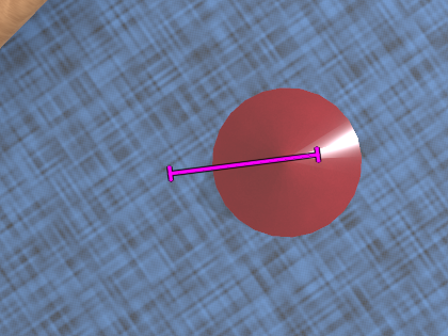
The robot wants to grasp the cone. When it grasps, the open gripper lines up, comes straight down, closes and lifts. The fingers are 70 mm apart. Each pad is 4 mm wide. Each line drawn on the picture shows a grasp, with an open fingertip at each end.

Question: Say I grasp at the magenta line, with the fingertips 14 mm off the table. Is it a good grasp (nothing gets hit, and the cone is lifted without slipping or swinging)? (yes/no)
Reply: no
